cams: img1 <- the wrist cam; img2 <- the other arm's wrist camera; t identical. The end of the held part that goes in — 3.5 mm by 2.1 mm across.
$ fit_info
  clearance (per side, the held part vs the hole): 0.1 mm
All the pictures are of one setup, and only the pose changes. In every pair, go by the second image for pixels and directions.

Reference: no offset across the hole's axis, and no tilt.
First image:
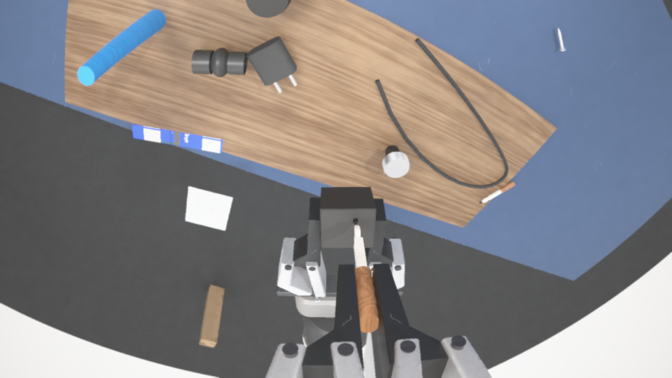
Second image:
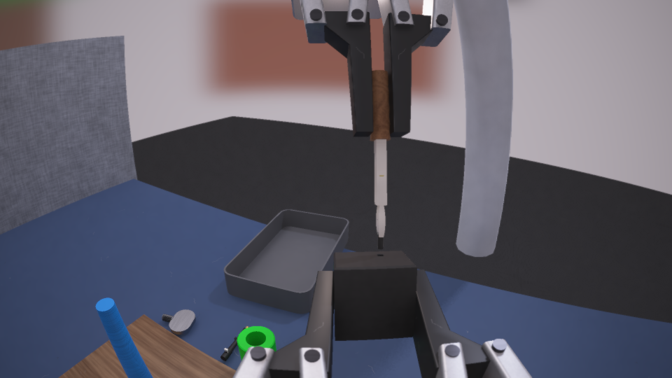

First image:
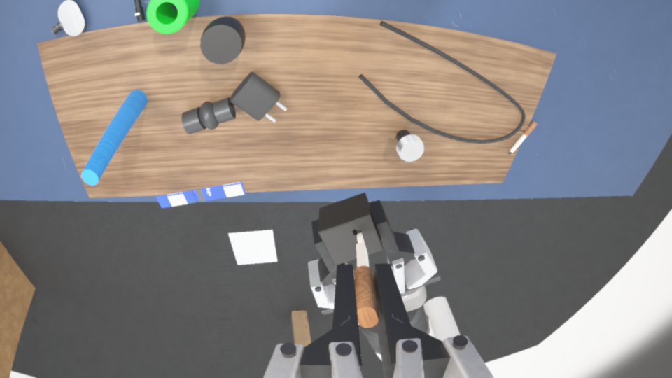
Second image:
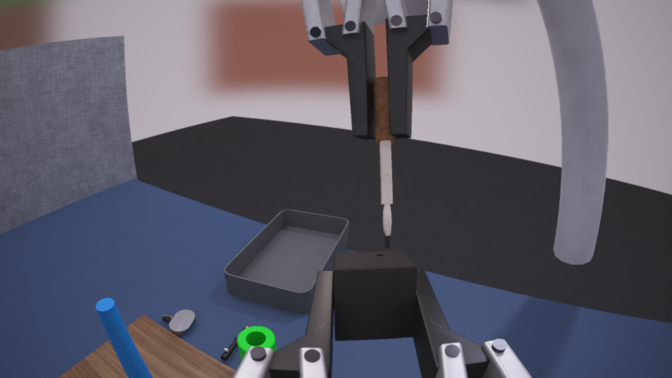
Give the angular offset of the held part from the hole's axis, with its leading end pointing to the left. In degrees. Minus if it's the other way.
-1
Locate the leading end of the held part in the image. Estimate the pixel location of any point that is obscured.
[387, 247]
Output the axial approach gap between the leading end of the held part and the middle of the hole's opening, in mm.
3 mm
